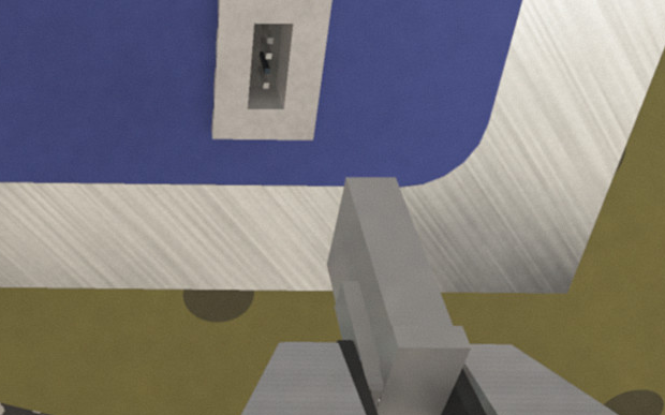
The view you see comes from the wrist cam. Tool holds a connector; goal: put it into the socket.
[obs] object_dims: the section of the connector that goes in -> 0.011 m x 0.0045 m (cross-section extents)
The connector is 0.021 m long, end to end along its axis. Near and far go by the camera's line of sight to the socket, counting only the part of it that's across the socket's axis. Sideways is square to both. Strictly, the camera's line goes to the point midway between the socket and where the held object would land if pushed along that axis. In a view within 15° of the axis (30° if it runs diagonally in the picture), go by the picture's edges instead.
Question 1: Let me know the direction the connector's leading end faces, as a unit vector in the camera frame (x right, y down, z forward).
[0.00, -0.67, 0.75]
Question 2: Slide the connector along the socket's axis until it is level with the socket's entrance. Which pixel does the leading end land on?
[307, 99]
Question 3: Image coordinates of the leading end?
[358, 221]
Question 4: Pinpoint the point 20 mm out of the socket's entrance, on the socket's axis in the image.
[292, 135]
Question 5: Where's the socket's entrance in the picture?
[269, 67]
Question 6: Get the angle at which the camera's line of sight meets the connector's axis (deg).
42.7°
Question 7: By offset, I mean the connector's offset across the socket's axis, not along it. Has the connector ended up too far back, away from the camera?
Yes
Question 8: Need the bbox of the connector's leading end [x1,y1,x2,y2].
[326, 175, 394, 263]
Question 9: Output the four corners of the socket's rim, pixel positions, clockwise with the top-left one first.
[254, 23], [293, 23], [284, 109], [247, 109]
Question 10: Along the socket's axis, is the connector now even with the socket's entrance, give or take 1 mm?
No
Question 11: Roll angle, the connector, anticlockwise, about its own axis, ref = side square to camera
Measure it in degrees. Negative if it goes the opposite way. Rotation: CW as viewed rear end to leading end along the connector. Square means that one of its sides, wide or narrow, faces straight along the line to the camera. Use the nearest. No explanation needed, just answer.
-22.8
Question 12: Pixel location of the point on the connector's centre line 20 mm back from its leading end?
[410, 394]
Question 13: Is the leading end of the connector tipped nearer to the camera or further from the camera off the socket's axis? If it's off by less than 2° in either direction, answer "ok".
Nearer
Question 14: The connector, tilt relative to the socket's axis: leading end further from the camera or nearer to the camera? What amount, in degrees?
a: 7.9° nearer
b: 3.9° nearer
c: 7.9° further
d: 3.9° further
a
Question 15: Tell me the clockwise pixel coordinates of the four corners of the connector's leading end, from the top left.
[345, 175], [394, 175], [370, 263], [326, 262]
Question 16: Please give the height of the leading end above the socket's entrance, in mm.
30 mm
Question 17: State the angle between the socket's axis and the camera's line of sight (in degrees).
21.4°
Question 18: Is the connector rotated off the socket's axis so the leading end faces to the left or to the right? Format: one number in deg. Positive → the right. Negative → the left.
3.6
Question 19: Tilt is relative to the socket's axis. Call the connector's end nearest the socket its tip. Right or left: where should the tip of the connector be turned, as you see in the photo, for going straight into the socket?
left
